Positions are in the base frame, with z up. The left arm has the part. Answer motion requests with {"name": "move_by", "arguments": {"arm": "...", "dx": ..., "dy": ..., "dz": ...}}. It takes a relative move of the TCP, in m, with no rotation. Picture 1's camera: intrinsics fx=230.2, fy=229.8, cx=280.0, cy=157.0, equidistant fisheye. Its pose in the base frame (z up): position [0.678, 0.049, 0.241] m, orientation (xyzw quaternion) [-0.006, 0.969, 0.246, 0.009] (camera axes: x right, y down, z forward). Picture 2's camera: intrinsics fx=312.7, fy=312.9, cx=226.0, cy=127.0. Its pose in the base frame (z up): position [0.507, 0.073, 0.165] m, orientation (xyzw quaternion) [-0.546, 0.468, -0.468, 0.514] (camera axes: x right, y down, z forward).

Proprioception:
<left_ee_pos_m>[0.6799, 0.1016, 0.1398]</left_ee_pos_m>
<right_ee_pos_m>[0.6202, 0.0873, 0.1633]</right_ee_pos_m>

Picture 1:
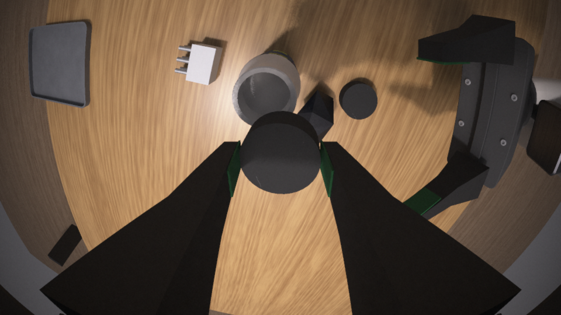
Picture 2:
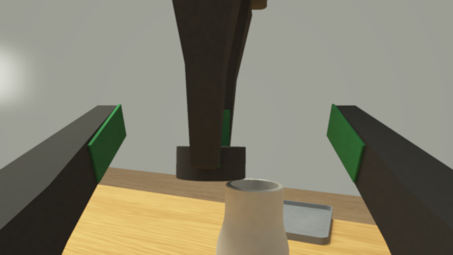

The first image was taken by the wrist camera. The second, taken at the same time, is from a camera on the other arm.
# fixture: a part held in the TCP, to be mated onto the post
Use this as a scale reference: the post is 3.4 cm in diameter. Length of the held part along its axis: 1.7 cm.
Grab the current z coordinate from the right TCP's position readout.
0.1633
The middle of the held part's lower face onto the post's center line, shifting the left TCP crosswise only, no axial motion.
{"name": "move_by", "arguments": {"arm": "left", "dx": 0.0099, "dy": -0.0242, "dz": 0.0000}}
